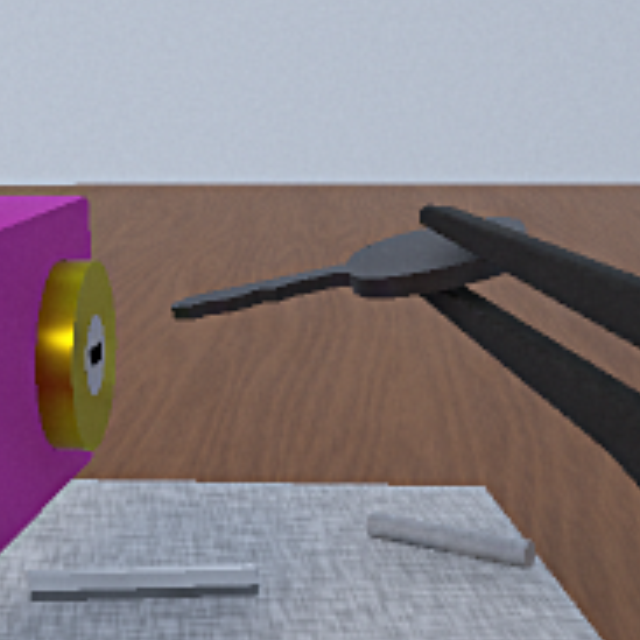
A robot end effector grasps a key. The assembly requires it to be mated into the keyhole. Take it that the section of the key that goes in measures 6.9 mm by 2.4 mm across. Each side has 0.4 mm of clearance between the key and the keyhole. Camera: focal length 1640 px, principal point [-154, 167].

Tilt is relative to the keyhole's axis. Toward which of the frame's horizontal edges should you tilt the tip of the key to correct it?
Toward the top edge

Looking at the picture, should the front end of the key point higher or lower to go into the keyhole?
higher

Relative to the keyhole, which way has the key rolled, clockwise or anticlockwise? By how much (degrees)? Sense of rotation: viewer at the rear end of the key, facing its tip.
Unclear from this view: somewhere between 4.0° clockwise and 35.0° anticlockwise. A closer look or another angle would help.

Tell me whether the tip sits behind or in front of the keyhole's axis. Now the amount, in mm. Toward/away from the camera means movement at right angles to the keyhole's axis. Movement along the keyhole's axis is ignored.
Hard to tell from this view: probably between 7.0 mm behind and 18.0 mm behind. A closer look or another angle would help.

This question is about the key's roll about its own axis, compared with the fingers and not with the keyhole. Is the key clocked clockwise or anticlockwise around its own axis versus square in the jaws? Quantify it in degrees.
Can't tell exactly from this view: probably between 18.0° clockwise and 21.0° anticlockwise. A closer look or another angle would help.
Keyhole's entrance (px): [95, 355]
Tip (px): [173, 312]
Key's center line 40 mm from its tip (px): [423, 259]
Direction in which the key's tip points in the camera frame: [-0.90, 0.24, 0.36]
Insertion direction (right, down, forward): [-0.93, 0.00, 0.37]
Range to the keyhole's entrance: 27.1 cm
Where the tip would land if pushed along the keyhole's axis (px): [109, 309]
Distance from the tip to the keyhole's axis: 11.8 mm
